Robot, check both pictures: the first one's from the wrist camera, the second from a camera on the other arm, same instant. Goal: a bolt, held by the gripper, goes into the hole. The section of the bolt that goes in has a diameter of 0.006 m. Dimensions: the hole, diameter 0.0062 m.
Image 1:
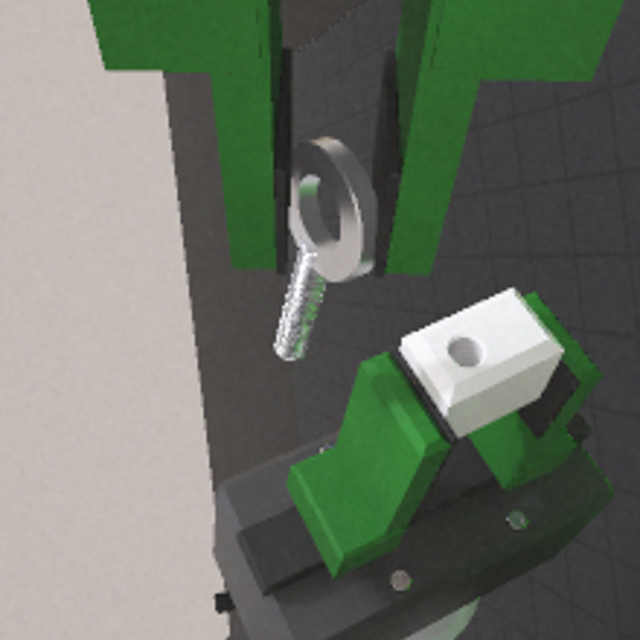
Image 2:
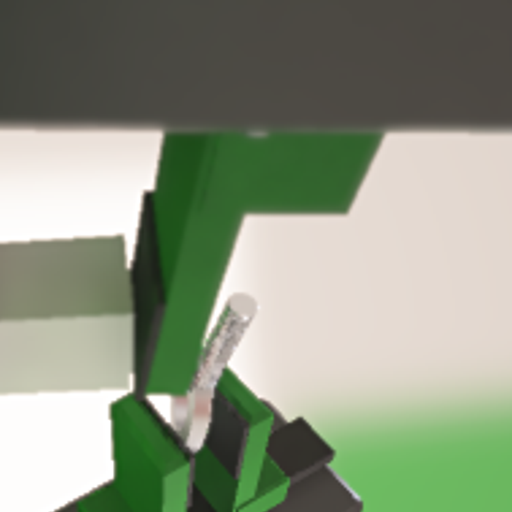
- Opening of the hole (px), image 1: (467, 350)
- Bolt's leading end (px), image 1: (290, 348)
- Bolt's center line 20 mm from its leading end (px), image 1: (309, 278)
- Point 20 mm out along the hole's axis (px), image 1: (487, 291)
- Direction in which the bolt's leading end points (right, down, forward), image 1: [-0.15, 0.68, 0.72]
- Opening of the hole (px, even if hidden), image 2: (79, 365)
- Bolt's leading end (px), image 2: (242, 303)
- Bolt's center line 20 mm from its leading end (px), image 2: (210, 363)
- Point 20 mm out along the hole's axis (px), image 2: (83, 423)
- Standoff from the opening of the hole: 2.9 mm
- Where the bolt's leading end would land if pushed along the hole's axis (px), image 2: (244, 293)
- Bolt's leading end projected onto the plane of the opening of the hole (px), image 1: (290, 356)
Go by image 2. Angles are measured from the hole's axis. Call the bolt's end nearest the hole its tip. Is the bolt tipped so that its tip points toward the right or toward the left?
Its tip points toward the right.
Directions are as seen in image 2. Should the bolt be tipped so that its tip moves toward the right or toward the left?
Its tip should move toward the left.
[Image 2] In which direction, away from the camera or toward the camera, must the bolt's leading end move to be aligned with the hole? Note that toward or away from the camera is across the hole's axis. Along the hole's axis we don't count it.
Toward
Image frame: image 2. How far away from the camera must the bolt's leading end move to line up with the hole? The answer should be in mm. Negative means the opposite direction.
-18.2
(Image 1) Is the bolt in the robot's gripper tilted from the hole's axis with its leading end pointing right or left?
Left
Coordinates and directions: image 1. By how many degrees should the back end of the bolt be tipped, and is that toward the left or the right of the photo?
7.7°, toward the left.
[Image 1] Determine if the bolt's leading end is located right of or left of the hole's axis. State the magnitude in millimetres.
Left, 32.0 mm
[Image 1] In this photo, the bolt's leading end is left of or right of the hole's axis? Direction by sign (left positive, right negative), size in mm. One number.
32.0
